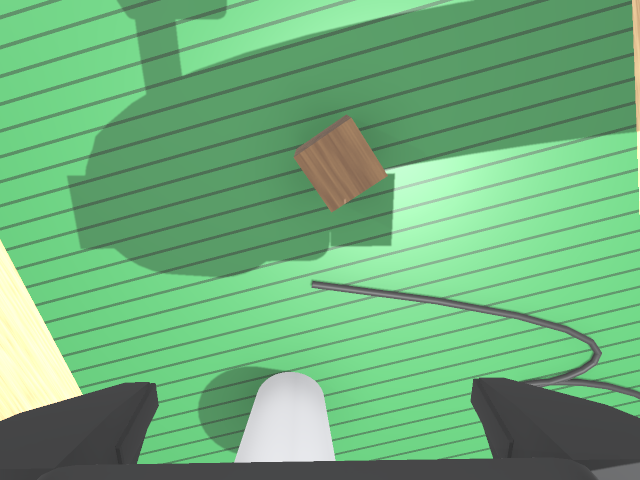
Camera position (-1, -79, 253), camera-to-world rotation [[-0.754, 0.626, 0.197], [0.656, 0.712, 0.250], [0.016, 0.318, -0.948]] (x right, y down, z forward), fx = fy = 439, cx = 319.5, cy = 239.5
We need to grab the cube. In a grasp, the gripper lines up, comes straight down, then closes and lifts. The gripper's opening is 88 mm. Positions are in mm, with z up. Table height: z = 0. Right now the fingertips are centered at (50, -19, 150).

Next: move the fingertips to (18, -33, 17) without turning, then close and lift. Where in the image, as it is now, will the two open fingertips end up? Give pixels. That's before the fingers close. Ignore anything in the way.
(261, 185) and (422, 184)

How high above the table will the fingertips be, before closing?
17 mm

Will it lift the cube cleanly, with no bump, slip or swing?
Yes
